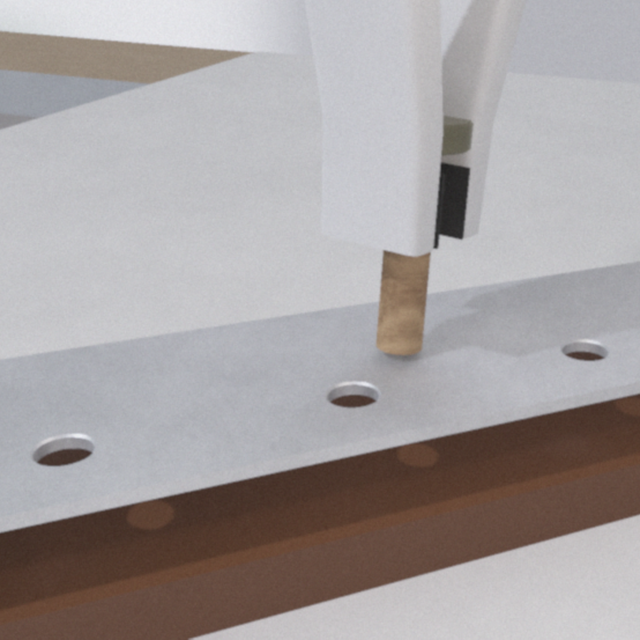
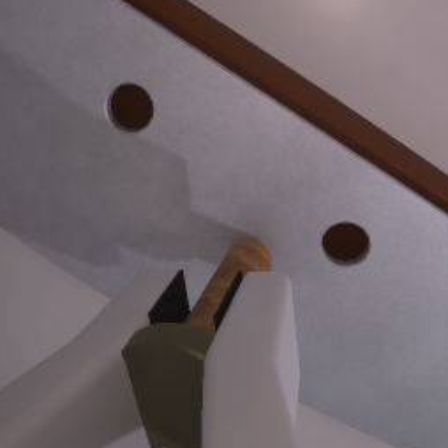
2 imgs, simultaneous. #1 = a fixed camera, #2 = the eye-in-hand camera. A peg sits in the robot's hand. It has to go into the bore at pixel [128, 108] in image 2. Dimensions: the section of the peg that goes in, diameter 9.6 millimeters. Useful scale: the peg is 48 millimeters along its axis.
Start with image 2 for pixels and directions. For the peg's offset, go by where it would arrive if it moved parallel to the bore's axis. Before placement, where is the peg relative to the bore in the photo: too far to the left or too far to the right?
It's too far to the right.
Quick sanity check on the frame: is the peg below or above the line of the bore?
Below
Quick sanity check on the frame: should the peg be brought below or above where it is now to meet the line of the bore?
Above
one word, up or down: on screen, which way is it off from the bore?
down
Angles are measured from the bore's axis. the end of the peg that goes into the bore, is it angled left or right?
right
